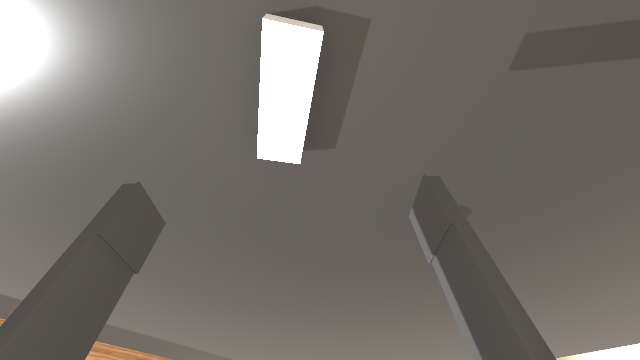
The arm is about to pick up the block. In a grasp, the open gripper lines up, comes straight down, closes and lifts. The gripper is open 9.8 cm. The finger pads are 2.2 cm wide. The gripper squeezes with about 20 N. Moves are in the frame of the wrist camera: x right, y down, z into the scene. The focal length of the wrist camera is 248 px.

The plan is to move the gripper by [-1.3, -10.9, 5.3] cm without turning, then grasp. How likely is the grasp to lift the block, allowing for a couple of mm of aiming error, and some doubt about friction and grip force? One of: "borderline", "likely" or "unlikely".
borderline

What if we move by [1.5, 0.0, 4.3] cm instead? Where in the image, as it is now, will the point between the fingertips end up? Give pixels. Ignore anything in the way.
[324, 193]

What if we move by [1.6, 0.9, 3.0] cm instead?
[327, 214]
